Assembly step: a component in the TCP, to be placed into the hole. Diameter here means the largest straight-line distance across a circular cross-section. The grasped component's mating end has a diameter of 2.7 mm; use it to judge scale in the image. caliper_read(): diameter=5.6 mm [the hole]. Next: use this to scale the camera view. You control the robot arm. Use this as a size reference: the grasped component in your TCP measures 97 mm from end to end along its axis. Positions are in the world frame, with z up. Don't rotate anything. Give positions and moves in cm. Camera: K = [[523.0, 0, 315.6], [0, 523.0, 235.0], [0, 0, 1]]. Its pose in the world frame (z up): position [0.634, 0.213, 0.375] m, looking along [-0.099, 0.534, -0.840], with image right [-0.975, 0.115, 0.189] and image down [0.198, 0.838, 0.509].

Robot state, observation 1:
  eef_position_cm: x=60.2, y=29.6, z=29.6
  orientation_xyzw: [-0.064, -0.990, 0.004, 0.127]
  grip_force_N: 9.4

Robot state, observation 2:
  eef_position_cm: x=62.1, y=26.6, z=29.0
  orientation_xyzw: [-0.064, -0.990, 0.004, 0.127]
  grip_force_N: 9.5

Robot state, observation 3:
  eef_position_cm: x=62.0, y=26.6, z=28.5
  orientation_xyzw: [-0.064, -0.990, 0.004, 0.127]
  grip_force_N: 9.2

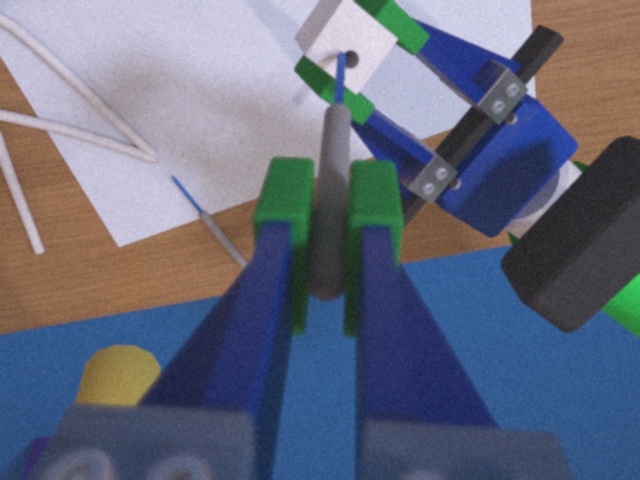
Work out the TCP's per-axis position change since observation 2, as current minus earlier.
x=-0.1, y=0.0, z=-0.5
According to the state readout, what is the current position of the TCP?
x=62.0, y=26.6, z=28.5
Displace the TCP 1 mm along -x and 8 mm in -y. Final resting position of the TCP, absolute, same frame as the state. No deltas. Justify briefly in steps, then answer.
Now at x=62.0, y=26.6, z=28.5
Move by x=-0.1, y=-0.8, z=0.0
x: 62.0 - 0.1 = 61.9
y: 26.6 - 0.8 = 25.8
z: 28.5 + 0.0 = 28.5
Answer: x=61.9, y=25.8, z=28.5
